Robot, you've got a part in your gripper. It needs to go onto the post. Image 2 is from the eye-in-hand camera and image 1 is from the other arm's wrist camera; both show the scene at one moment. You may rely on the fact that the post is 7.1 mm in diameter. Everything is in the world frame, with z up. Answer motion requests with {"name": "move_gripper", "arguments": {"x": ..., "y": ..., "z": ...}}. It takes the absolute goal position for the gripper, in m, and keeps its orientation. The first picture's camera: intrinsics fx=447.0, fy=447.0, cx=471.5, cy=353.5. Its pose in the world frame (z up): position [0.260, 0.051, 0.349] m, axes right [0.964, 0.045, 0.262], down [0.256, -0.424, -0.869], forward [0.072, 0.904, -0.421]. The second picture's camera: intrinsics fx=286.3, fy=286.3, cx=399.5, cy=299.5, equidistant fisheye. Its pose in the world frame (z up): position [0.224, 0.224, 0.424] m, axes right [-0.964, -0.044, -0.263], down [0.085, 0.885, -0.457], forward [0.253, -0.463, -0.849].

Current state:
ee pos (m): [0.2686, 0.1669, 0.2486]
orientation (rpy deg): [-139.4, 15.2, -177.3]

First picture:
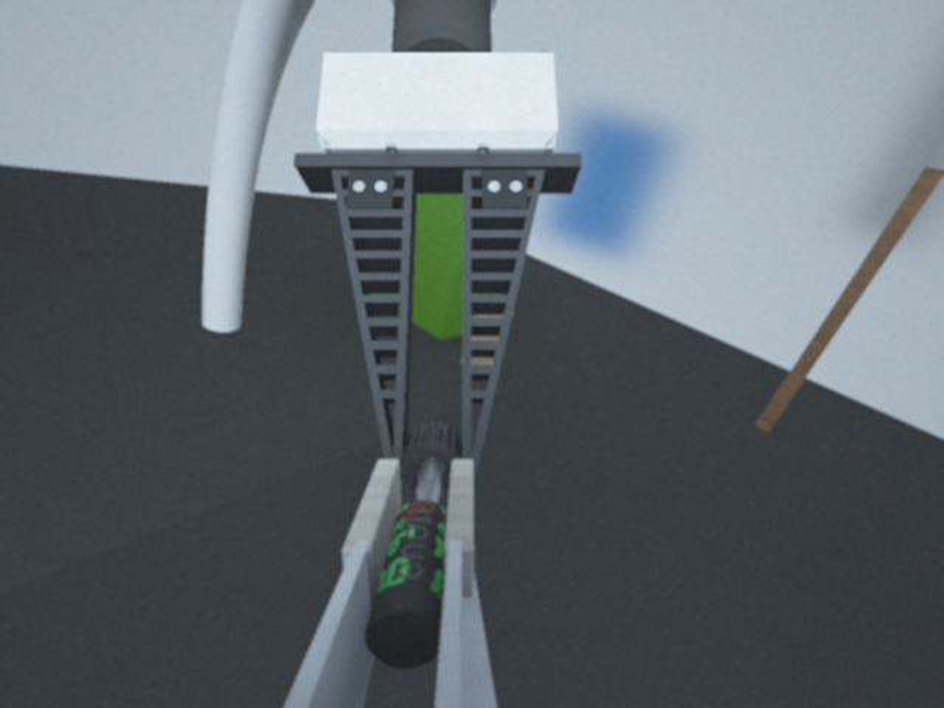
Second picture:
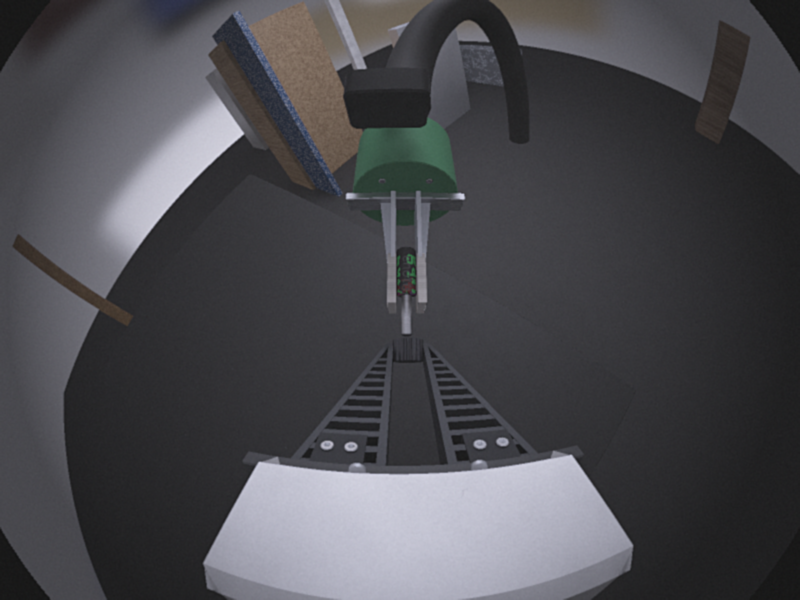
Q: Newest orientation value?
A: [-139.4, 15.2, -177.3]
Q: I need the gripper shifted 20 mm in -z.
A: {"name": "move_gripper", "arguments": {"x": 0.2686, "y": 0.1669, "z": 0.2286}}
